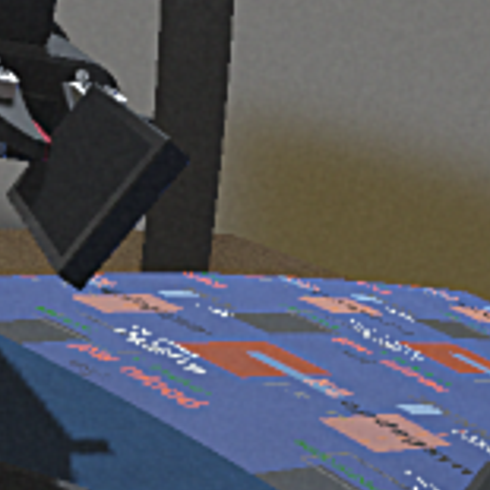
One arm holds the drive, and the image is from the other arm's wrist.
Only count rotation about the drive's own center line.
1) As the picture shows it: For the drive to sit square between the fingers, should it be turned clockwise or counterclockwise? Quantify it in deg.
26 deg counterclockwise

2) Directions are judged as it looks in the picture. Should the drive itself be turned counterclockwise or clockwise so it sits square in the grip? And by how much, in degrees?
26 deg counterclockwise

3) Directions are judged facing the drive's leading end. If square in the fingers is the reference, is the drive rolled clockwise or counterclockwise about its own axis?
Clockwise

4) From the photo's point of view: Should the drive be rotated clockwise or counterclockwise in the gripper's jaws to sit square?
Counterclockwise
